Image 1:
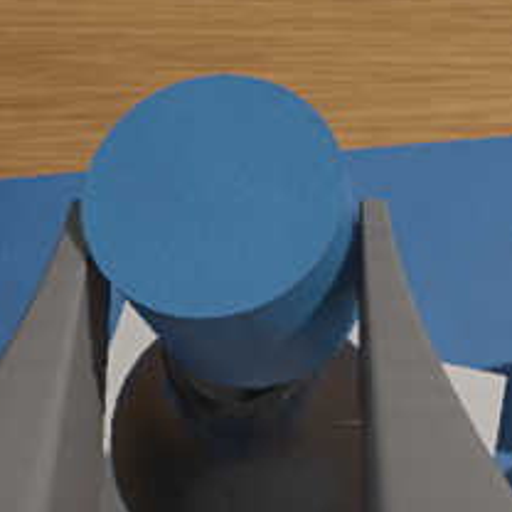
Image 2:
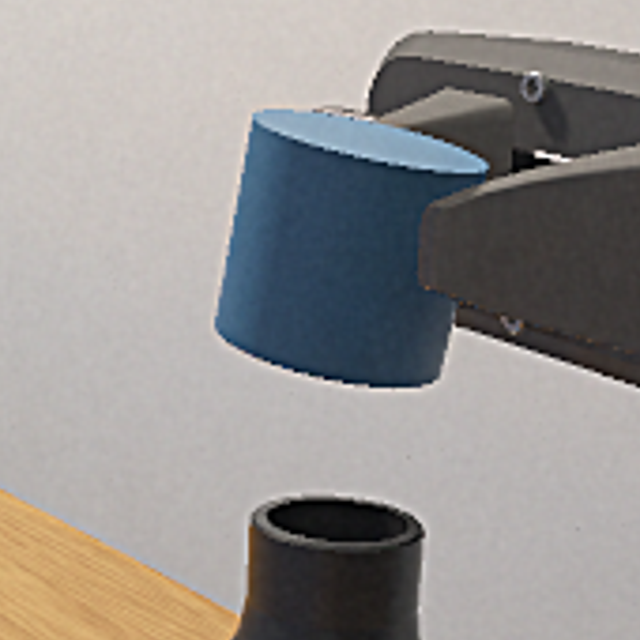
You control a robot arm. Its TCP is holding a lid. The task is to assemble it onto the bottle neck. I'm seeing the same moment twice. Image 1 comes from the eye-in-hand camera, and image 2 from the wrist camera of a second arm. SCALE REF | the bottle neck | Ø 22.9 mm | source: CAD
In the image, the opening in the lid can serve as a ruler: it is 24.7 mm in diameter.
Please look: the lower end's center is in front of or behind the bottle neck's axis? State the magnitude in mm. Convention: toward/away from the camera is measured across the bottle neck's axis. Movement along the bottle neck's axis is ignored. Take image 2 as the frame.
Behind, 3.2 mm
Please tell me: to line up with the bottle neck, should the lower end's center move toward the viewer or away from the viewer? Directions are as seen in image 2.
Toward
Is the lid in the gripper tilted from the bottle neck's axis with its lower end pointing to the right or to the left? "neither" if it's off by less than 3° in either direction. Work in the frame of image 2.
Left
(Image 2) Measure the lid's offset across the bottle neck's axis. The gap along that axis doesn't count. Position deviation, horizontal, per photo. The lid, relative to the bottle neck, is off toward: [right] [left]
Left
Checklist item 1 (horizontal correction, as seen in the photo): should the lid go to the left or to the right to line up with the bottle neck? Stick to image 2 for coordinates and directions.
Right
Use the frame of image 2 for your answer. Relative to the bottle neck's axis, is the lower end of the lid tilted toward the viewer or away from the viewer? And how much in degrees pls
Away, 2.7°
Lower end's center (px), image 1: (256, 281)
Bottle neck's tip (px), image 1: (236, 344)
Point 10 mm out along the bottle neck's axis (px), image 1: (232, 317)
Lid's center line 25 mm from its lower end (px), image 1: (217, 202)
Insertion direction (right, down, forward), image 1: [0.00, 0.46, 0.89]
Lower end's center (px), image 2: (327, 348)
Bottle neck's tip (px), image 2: (337, 520)
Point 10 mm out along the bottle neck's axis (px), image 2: (342, 446)
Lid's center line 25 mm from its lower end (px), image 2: (366, 162)
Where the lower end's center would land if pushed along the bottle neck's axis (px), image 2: (318, 511)
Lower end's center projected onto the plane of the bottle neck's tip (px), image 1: (263, 344)
